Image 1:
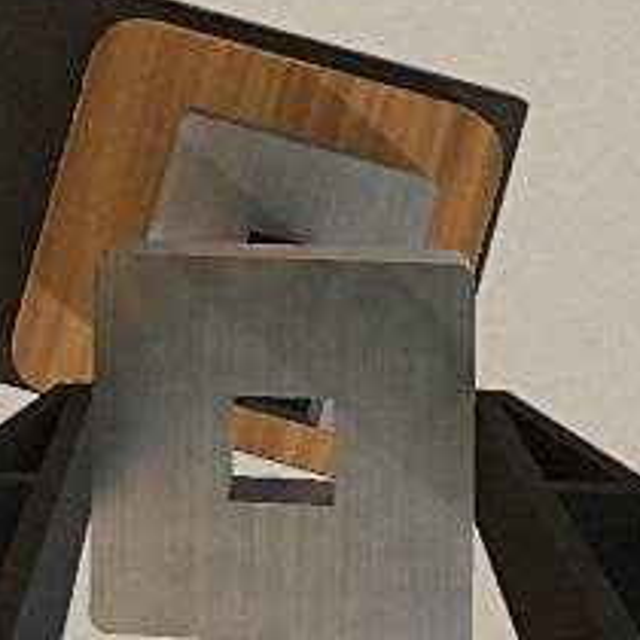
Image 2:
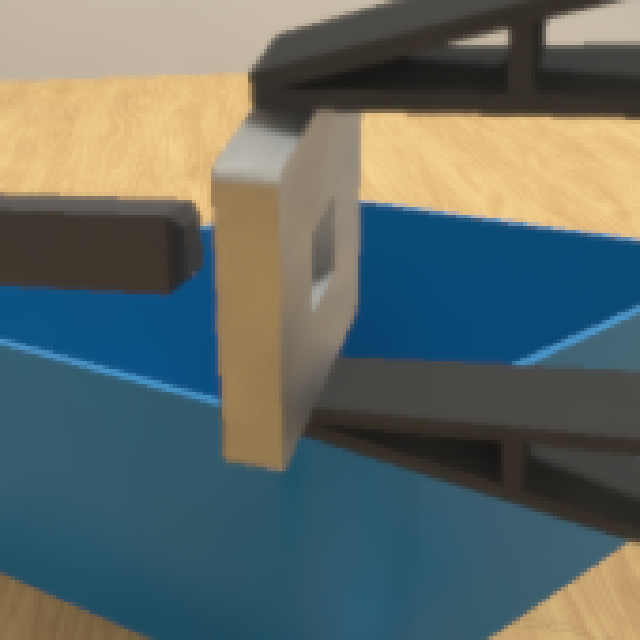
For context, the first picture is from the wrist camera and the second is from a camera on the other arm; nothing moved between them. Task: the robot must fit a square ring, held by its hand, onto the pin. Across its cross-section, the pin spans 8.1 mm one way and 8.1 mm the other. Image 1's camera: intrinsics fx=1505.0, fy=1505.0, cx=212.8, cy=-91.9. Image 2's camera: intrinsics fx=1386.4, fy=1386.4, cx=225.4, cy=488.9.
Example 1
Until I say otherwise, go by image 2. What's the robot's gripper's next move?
Tilt the square ring's back end 4 degrees toward the top of the picture, pivoting on its leading end. Twist it 15 degrees clockwise, as seen from its back end. Move the square ring 2.1 mm nearer to the camera. Then slide it straight on.

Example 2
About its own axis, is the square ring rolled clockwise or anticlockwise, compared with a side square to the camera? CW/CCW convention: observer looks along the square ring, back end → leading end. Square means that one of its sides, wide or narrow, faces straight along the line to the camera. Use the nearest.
anticlockwise
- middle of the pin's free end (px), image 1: (288, 380)
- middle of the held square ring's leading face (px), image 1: (283, 426)
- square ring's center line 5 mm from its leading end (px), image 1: (281, 445)
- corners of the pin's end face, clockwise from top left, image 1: (268, 346), (322, 361), (307, 414), (254, 399)
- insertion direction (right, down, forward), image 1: [0.01, 0.01, 1.00]
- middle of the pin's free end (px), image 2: (194, 247)
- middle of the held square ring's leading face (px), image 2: (264, 245)
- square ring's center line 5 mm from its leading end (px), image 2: (312, 251)
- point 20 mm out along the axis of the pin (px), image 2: (386, 255)
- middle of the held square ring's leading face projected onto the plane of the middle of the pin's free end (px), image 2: (200, 242)
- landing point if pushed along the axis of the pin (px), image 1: (281, 402)
